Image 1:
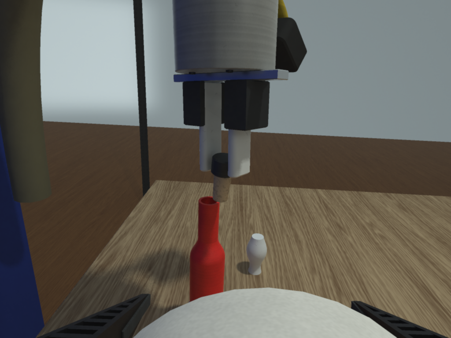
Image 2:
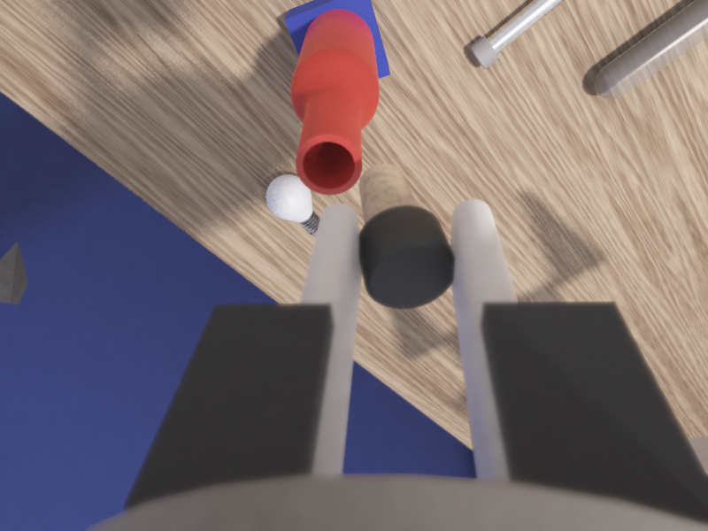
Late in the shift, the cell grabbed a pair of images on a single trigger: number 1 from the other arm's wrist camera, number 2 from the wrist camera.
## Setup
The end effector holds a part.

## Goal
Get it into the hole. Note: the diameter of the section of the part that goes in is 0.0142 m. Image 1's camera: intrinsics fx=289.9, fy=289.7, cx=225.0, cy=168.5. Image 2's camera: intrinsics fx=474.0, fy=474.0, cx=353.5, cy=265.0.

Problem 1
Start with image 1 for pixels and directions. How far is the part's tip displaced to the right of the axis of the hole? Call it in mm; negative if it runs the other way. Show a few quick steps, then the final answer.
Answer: Leading end at (220, 198), hole at (209, 200)
Gap along the axis ≈ 7.5 mm
Pushed straight in, it lands at (219, 206)
Its miss has a component of 10.9 px right
Scale that way ≈ 1.16 px/mm
Offset = 10.9 / 1.16 = 9.4 mm
Final answer: 9.4
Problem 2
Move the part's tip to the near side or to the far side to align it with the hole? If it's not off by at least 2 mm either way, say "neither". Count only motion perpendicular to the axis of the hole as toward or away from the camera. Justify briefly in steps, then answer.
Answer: Image 1: leading end at (220, 198), hole at (209, 200)
Image 2: leading end at (381, 184), hole at (328, 166)
Let g be the gap along the axis, d the offset away from image 1's camera, and s the offset to the right in image 1
s ≈ 9.4 mm
In image 1 it looks 2.0 mm out along the axis: 0.91 g + 0.42 d - 0.01 s = 2.0
In image 2 it looks 3.3 mm out along the axis: 0.46 g - 0.56 d - 0.68 s = 3.3
Solving: g = 7.5 mm, d = -11.2 mm
Final answer: far side
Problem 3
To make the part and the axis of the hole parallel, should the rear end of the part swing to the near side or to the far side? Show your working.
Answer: If it were straight, the part would be seen about 66° from end-on
It's seen about 59° from end-on
Its rear end leans 66 - 59 = 7° to the near side, so its leading end points to the far side
Final answer: far side
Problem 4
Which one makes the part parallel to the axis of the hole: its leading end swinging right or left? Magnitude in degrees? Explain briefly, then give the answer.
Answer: Leading end at (220, 198)
30 mm back along its center line: (223, 166)
If it were straight, that would be at (221, 164)
The difference has a component of 2.3 px right
At about 1.25 px/mm, that's 2.3 / 1.25 = 1.8 mm
Its rear end leans asin(1.8 / 30) = 3° that way, so its leading end points left
Final answer: right, 3°
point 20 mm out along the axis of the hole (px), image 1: (209, 179)
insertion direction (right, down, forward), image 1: [-0.04, 0.95, 0.32]
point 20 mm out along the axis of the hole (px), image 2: (325, 204)
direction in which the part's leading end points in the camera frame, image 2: [-0.13, -0.66, 0.74]
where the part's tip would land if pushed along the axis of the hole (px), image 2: (380, 170)
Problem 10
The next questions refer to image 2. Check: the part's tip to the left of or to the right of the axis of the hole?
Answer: right
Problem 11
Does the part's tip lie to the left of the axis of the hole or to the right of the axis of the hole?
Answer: right
